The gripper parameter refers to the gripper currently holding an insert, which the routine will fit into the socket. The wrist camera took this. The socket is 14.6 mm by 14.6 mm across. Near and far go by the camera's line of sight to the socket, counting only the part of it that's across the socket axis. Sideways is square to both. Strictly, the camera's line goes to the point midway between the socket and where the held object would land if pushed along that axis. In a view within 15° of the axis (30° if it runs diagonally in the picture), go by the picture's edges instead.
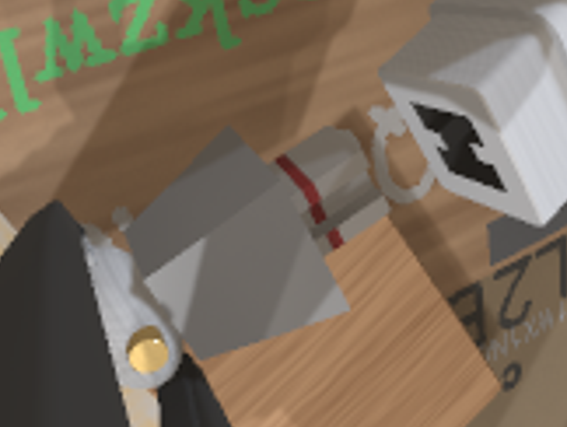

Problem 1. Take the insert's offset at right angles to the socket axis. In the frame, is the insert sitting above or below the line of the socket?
Above
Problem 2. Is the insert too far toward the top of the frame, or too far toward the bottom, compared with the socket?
Too far toward the top
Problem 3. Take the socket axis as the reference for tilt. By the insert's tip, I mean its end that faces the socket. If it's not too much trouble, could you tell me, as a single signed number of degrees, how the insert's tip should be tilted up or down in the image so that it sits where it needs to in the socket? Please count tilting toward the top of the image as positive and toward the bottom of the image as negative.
+8°
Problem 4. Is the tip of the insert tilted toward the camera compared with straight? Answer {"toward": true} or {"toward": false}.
{"toward": true}
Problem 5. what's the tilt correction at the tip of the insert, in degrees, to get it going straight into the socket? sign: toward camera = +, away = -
-5°
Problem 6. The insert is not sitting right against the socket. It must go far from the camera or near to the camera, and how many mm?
Near to the camera, by 10.1 mm.
